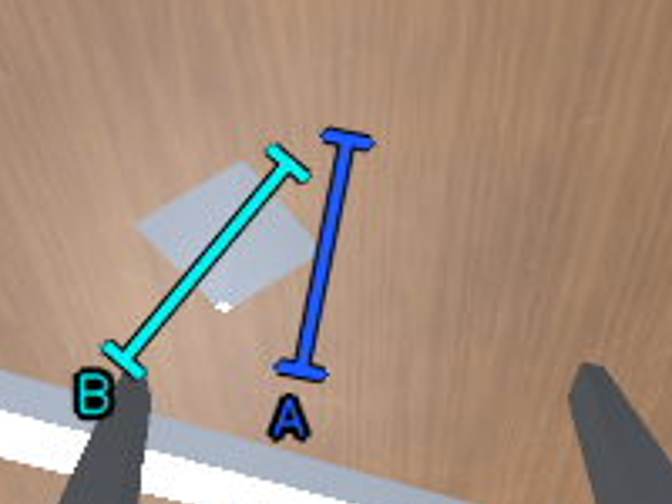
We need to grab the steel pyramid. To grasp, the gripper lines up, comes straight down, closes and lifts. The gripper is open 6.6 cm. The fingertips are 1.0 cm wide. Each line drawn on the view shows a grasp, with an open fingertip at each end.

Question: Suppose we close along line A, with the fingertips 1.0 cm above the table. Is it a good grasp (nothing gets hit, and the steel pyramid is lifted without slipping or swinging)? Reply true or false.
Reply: false
